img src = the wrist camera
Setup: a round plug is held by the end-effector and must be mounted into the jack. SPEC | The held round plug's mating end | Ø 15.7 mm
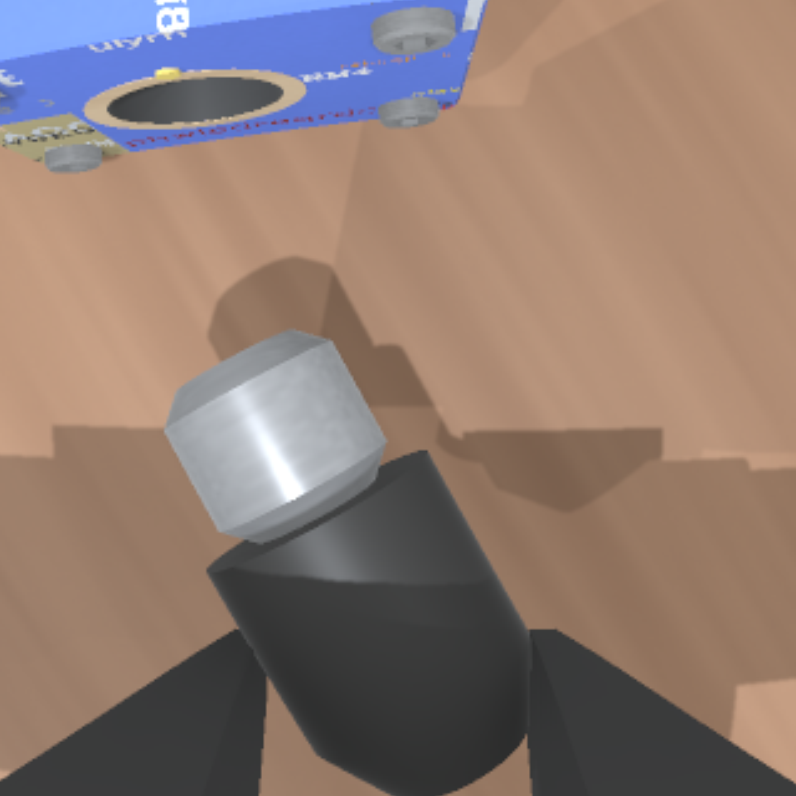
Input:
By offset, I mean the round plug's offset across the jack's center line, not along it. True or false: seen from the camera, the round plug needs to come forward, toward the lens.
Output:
False
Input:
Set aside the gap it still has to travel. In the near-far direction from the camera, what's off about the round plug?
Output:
It's too near the camera.
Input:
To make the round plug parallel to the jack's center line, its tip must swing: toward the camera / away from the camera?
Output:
toward
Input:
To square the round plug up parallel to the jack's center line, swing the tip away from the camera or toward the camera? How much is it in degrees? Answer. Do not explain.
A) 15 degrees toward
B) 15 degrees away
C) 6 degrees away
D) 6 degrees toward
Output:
D
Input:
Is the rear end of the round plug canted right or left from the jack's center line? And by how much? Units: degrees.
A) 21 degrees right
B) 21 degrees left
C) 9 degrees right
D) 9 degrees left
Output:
A
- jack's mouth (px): (195, 102)
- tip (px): (234, 361)
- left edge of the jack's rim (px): (107, 111)
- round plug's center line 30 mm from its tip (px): (410, 672)
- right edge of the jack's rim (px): (283, 93)
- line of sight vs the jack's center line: 76 degrees
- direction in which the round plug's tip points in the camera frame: [-0.48, -0.87, 0.07]
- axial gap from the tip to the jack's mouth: 23.1 mm
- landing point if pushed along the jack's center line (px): (206, 87)
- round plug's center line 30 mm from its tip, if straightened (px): (283, 704)
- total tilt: 22 degrees
